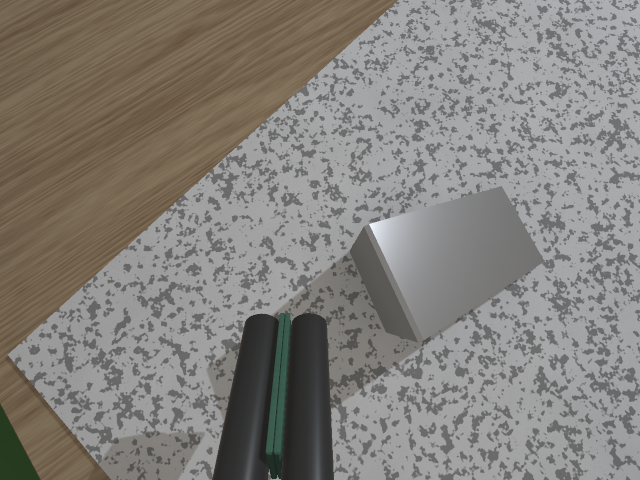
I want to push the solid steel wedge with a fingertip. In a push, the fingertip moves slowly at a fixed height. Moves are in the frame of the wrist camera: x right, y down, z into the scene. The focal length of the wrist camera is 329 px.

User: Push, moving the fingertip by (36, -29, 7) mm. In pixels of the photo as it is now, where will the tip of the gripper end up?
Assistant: (385, 243)

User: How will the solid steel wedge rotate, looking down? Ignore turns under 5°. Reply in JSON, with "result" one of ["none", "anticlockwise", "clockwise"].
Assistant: {"result": "clockwise"}

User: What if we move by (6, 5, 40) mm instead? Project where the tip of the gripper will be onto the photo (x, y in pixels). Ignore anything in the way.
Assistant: (306, 316)

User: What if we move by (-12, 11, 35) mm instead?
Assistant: (267, 331)

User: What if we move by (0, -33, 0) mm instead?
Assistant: (286, 233)

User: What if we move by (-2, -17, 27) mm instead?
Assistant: (288, 270)

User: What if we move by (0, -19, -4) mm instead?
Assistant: (285, 272)

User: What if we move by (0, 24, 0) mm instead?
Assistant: (286, 396)

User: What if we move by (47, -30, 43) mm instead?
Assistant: (394, 240)
